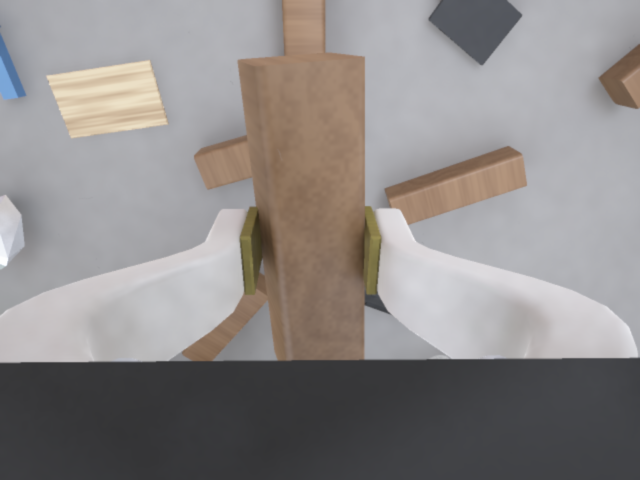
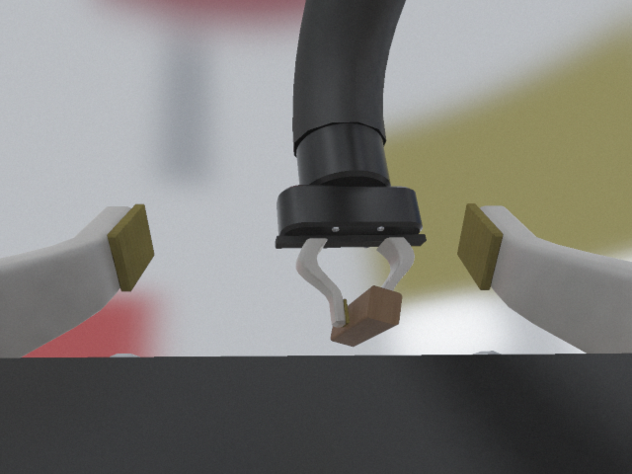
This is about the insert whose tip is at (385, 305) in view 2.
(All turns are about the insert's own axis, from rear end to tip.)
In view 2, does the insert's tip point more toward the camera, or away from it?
toward
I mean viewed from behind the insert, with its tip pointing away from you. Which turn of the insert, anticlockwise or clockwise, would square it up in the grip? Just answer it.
clockwise
